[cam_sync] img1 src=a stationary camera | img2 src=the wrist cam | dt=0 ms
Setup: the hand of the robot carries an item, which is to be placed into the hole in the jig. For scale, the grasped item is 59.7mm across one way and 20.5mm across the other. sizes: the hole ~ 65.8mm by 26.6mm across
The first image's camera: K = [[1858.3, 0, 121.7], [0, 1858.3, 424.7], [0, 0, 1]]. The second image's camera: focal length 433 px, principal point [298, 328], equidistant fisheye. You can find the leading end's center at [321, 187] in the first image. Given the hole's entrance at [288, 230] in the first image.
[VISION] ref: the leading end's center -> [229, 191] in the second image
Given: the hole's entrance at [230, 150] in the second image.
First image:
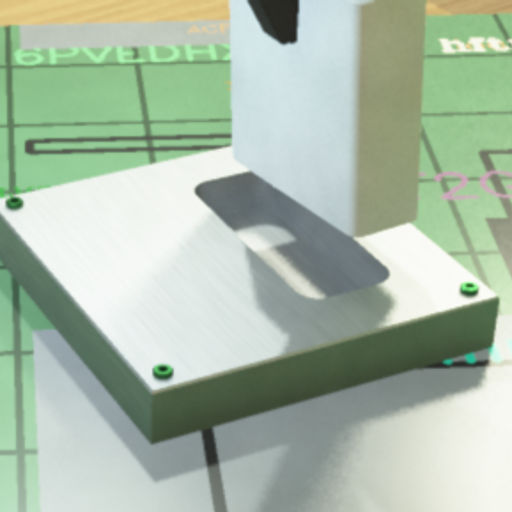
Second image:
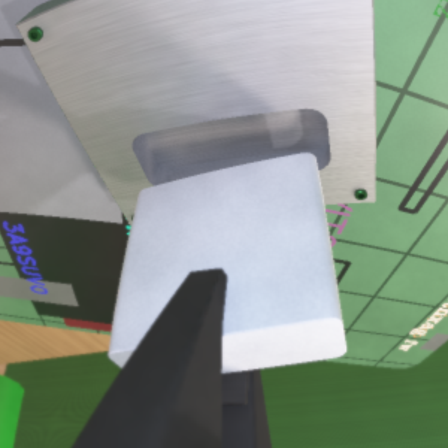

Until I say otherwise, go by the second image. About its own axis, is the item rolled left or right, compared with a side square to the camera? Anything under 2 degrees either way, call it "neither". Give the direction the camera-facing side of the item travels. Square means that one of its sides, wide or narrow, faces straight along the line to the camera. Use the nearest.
left
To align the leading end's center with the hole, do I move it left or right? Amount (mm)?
left, 2.0 mm
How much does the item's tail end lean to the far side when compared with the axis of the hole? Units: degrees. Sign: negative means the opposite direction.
-3
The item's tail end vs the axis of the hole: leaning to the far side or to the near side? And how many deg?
near side, 3 degrees
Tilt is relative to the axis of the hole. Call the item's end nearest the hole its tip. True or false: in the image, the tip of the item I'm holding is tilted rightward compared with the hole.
False
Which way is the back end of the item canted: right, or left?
It's canted right.
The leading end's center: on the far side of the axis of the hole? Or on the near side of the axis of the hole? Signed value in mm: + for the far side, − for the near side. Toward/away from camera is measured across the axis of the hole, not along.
8.4
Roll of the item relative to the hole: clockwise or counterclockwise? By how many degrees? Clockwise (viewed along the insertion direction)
counterclockwise, 3 degrees
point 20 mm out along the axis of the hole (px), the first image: [292, 161]
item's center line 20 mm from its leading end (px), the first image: [322, 115]
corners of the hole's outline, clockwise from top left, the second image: [126, 137], [326, 106], [332, 170], [153, 191]
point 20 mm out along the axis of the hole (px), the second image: [223, 191]
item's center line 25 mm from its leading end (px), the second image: [227, 248]
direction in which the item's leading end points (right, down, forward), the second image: [-0.07, -0.87, 0.49]
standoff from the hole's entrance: 11.2 mm
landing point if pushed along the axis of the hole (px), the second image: [233, 169]
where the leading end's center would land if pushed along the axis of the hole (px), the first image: [318, 224]
